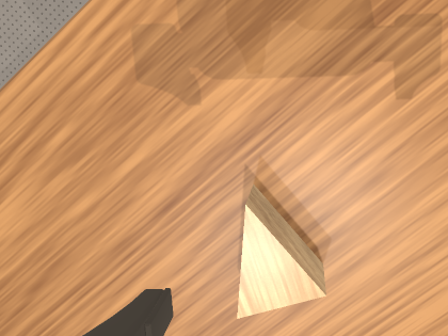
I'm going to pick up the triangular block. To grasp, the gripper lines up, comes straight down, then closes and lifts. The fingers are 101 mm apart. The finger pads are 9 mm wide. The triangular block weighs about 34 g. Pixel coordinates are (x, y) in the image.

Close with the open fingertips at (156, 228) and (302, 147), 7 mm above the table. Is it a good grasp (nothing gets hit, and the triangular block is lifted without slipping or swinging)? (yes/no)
no
